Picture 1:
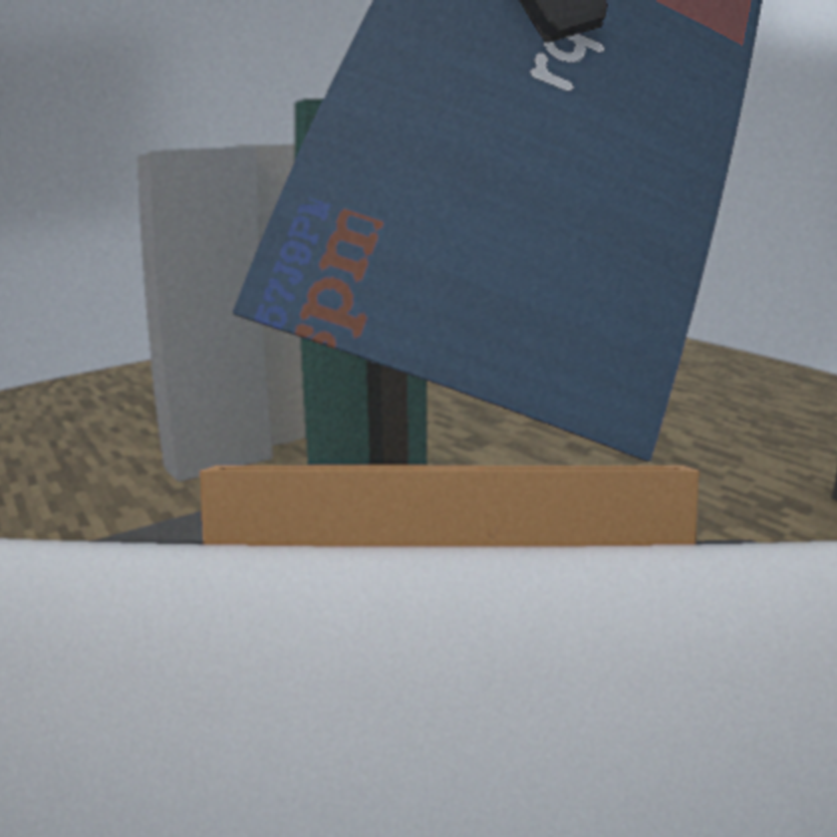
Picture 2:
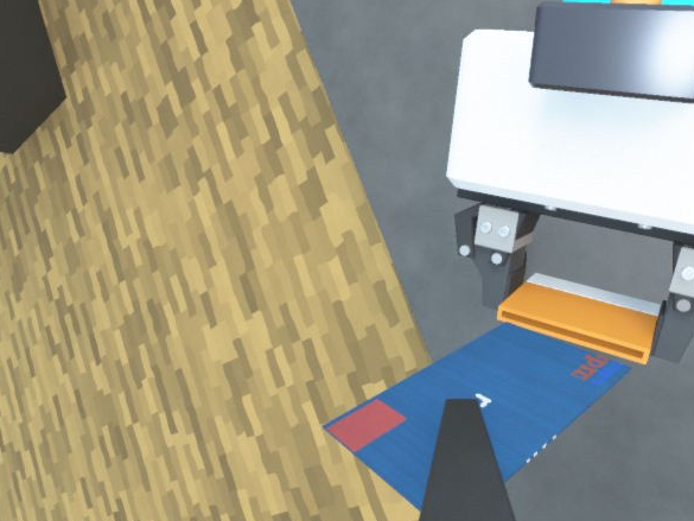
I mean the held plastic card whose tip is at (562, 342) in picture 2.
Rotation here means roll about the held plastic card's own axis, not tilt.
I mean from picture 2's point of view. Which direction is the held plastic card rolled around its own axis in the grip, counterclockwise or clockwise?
clockwise
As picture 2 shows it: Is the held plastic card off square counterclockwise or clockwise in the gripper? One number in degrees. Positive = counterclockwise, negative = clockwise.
-2
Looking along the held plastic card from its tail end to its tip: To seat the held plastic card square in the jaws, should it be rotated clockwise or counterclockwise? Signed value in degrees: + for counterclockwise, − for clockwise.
2
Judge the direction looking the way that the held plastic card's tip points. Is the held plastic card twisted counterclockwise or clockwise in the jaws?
clockwise
